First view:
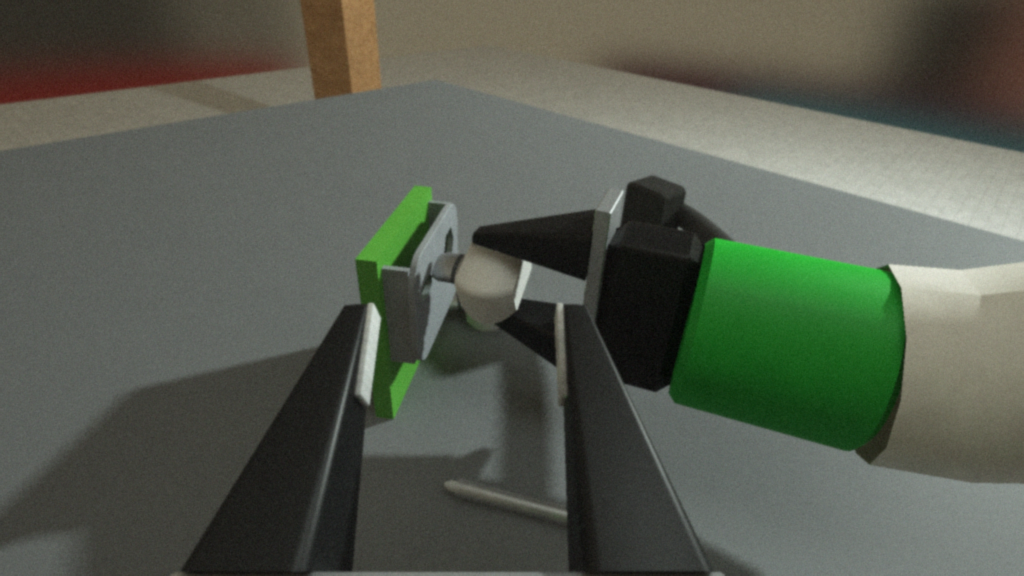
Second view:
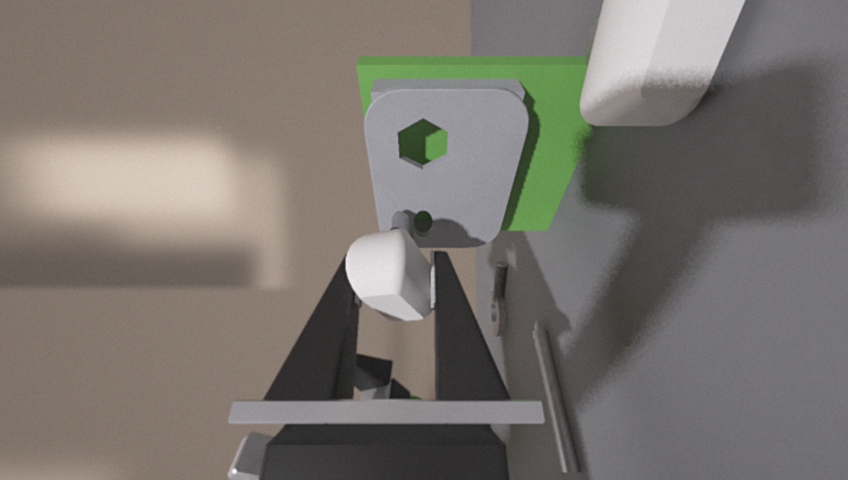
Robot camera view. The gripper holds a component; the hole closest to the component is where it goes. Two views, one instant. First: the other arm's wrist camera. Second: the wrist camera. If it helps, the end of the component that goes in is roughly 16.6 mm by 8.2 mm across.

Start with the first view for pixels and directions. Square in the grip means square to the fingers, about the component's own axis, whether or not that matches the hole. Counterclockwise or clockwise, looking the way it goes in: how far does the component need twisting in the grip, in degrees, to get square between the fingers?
clockwise, 20 degrees
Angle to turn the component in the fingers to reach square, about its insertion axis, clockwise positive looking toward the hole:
+20°
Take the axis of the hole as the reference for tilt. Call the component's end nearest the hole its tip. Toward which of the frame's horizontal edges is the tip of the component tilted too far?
Toward the top edge
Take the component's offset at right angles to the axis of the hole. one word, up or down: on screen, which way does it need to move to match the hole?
down
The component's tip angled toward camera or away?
away
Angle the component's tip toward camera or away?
toward
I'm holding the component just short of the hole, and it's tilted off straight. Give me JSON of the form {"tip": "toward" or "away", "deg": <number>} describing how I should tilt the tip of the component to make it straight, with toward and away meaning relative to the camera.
{"tip": "toward", "deg": 9}
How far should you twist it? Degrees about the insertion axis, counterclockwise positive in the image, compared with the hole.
-20
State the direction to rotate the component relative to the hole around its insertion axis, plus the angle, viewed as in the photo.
clockwise, 20°
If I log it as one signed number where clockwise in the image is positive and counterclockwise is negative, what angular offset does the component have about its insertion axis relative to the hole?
-20°
